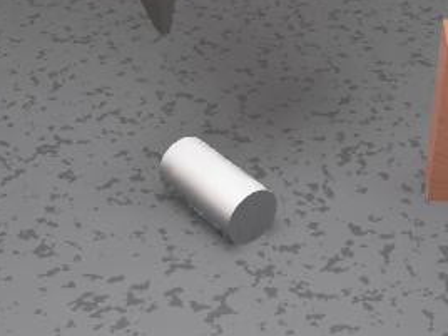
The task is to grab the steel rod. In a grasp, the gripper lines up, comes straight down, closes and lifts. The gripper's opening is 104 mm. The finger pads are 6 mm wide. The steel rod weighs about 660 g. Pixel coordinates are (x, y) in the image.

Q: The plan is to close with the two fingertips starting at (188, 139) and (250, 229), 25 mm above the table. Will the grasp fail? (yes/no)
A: no
